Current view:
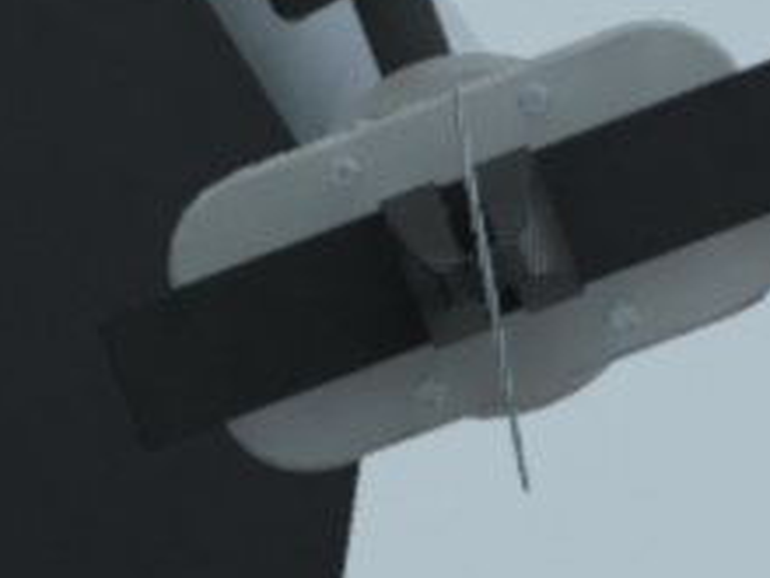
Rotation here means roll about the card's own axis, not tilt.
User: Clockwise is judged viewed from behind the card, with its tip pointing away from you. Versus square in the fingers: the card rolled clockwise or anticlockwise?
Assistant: anticlockwise
